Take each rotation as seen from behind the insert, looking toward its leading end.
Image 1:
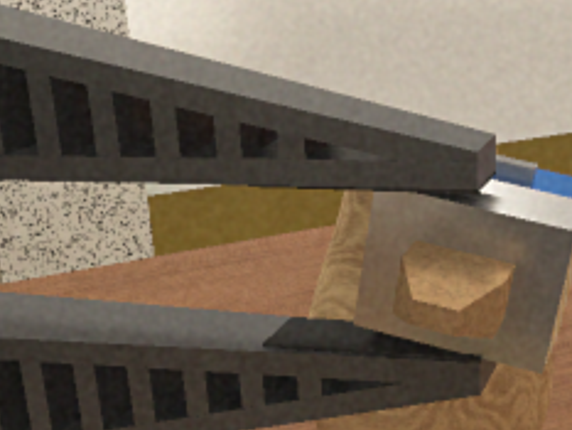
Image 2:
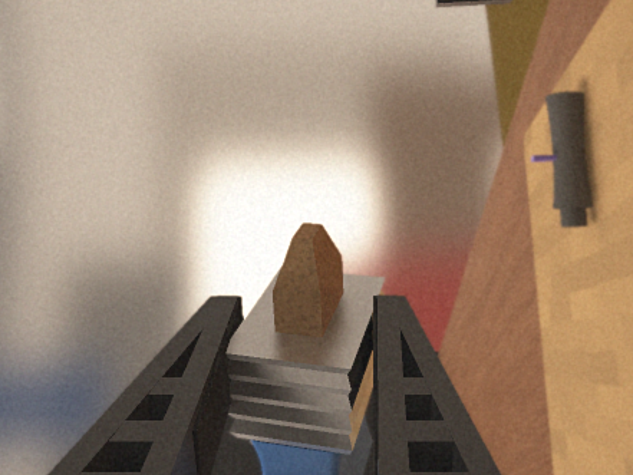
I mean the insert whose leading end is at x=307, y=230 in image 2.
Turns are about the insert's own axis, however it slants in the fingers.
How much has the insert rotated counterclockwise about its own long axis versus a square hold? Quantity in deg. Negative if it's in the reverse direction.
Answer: +12
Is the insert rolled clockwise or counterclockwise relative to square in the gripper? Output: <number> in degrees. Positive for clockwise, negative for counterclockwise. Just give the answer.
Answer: -12
